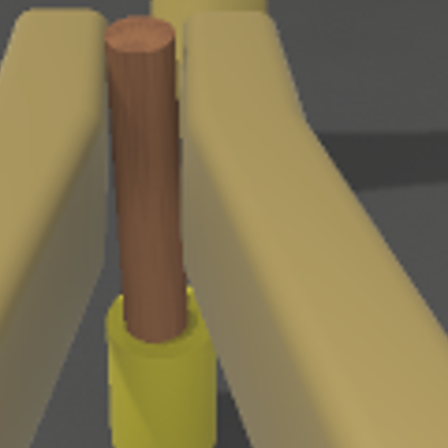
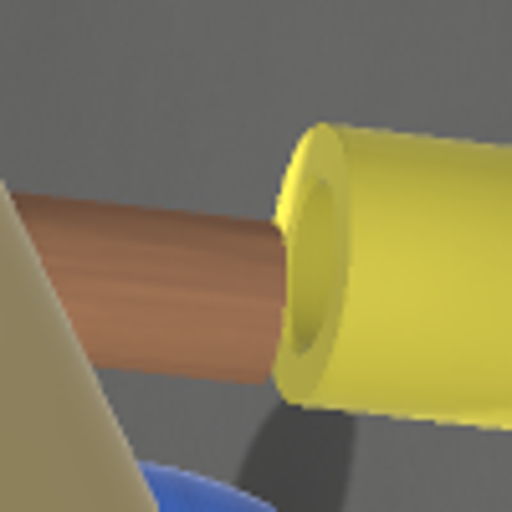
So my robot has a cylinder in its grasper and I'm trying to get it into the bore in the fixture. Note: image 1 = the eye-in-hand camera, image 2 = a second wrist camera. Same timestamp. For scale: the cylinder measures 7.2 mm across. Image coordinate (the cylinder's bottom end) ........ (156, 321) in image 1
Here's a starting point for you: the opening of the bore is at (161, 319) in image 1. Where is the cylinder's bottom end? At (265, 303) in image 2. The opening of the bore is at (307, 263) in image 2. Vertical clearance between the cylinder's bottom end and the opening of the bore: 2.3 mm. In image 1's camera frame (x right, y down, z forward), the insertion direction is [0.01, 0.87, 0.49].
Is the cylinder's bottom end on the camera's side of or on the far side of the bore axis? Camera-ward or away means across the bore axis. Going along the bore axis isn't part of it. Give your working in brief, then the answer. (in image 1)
Image 1: tip at (156, 321), bore at (161, 319)
Image 2: tip at (265, 303), bore at (307, 263)
Let g be the gap along the axis, d the offset away from image 1's camera, and s the offset to the right in image 1
s ≈ -0.6 mm
In image 1 it looks -0.2 mm out along the axis: 0.74 g + 0.67 d = -0.2
In image 2 it looks 1.6 mm out along the axis: 0.96 g + 0.24 d - 0.15 s = 1.6
Solving: g = 2.3 mm, d = -2.8 mm
Answer: Camera's side

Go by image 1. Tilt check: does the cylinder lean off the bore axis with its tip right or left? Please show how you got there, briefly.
Tip at (156, 321)
30 mm back along its center line: (143, 95)
If it were straight, that would be at (151, 100)
The difference has a component of 7.7 px left
At about 9.7 px/mm, that's 7.7 / 9.7 = 0.8 mm
Its tail end leans asin(0.8 / 30) = 2° that way, so its tip points right
Answer: Right

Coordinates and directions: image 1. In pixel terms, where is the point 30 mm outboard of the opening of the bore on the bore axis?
(156, 103)

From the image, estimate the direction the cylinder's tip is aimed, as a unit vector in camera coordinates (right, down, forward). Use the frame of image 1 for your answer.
[0.04, 0.88, 0.47]

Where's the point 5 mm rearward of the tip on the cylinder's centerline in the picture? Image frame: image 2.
(154, 290)

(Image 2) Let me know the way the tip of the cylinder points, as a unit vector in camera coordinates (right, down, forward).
[0.99, 0.12, 0.11]

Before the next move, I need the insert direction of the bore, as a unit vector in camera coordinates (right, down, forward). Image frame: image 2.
[0.98, 0.13, 0.15]

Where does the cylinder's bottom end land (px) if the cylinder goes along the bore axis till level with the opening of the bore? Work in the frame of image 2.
(316, 309)

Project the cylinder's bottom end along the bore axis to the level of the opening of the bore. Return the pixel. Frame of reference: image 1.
(156, 336)
